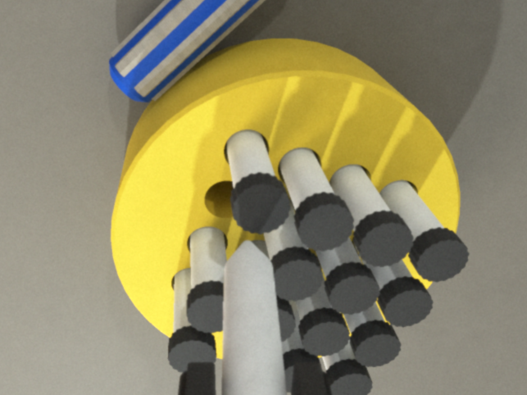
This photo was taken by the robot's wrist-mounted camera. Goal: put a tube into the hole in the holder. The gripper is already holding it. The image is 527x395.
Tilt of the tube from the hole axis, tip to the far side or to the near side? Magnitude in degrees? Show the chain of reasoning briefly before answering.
If it were straight, the tube would be seen about 36° from end-on
It's seen about 35° from end-on
Its tail end leans 36 - 35 = 1° to the near side, so its tip points to the far side
Answer: Far side, 1°
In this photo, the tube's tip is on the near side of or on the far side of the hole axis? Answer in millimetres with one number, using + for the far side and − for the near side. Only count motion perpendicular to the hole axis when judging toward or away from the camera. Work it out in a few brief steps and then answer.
Tip at [247, 245], hole at [225, 199]
Gap along the axis ≈ 39.2 mm
Pushed straight in, it lands at [235, 181]
Its miss has a component of 16.8 px to the near side
Scale that way ≈ 2.44 px/mm
Offset = 16.8 / 2.44 = 6.9 mm
Answer: -6.9
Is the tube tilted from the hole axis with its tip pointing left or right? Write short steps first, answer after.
Tip at [247, 245]
30 mm back along its center line: [250, 318]
If it were straight, that would be at [261, 317]
The difference has a component of 10.3 px left
At about 4.2 px/mm, that's 10.3 / 4.2 = 2.5 mm
Its tail end leans asin(2.5 / 30) = 5° that way, so its tip points right
Answer: Right
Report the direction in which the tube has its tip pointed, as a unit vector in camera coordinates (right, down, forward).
[0.00, -0.54, 0.84]
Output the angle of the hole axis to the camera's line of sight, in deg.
30°
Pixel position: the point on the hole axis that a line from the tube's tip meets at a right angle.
[235, 266]
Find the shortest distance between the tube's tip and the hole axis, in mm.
8.2 mm
